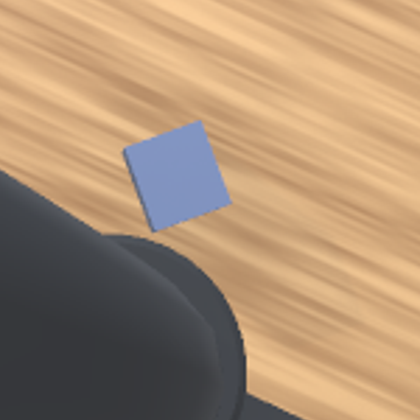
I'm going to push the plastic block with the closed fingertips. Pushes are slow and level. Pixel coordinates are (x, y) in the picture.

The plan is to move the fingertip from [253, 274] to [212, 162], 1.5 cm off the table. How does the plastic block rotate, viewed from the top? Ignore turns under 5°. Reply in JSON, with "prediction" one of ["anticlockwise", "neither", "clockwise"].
{"prediction": "anticlockwise"}
